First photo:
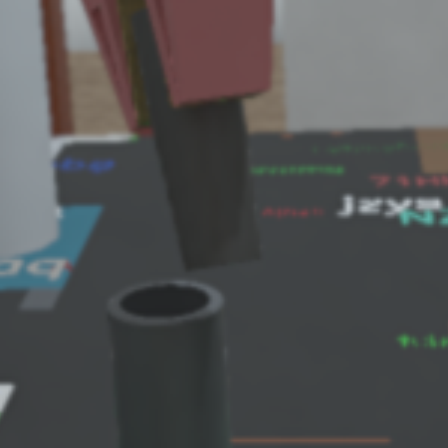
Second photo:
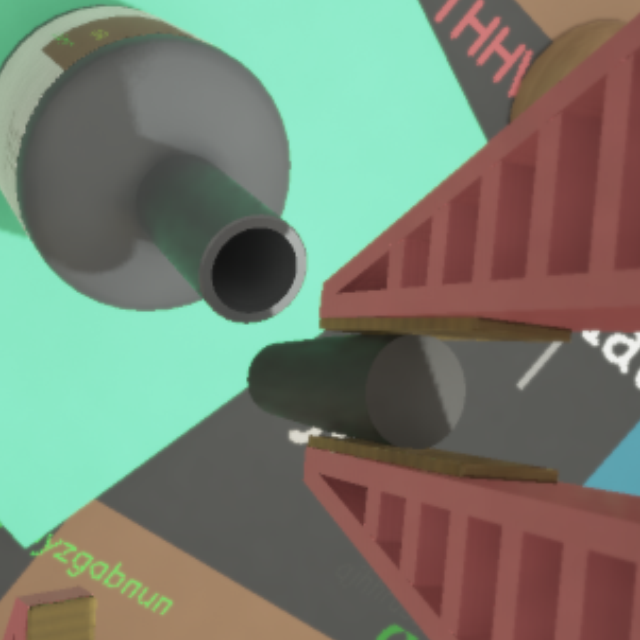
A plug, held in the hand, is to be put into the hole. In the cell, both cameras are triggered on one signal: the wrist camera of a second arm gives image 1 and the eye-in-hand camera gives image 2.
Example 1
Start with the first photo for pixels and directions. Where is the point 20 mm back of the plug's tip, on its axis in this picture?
(199, 127)

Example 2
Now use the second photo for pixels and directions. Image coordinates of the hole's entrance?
(254, 270)

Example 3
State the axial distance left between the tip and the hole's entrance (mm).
9.3 mm

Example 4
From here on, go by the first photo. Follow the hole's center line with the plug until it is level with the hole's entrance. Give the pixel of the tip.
(226, 325)

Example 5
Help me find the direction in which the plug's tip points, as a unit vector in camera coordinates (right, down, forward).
[0.17, 0.98, -0.08]

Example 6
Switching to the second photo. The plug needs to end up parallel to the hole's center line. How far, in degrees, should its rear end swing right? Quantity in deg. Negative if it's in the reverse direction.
-6.2

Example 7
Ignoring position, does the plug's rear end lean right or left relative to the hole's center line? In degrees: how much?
right, 6.2 deg

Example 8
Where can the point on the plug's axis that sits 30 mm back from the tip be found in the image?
(384, 388)

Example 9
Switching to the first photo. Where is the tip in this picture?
(223, 265)

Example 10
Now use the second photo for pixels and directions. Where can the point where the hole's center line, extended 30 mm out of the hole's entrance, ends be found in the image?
(333, 345)

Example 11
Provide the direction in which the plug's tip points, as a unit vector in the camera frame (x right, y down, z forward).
[-0.39, -0.02, 0.92]

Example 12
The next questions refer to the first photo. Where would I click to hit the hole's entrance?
(165, 300)

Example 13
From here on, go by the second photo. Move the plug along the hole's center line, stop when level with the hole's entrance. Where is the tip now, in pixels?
(259, 355)

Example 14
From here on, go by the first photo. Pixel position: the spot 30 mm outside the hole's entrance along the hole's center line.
(152, 108)

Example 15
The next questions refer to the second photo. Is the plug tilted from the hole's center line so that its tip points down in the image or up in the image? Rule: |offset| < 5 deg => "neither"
down

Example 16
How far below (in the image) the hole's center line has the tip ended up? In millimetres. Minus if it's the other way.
14.2

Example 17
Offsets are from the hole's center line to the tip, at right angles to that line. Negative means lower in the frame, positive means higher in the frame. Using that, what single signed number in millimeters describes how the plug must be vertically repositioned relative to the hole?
+14.2 mm

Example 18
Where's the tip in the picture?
(280, 378)
